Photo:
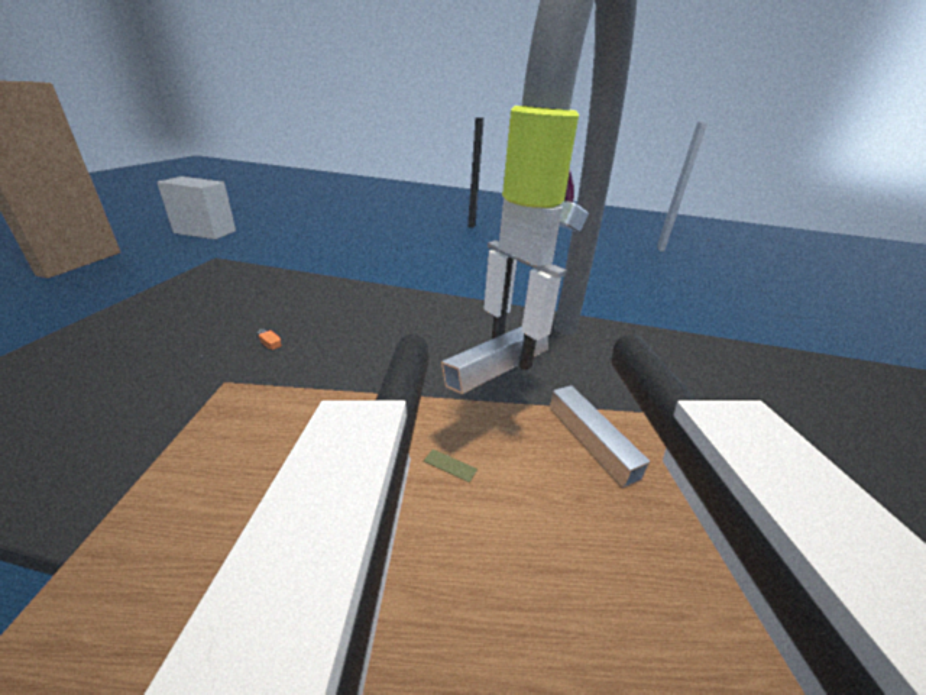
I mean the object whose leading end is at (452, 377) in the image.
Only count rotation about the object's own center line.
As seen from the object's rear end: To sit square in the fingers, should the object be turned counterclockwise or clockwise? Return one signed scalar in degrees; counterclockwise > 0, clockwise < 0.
17

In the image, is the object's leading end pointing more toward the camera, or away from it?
toward

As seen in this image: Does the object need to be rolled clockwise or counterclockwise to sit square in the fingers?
clockwise
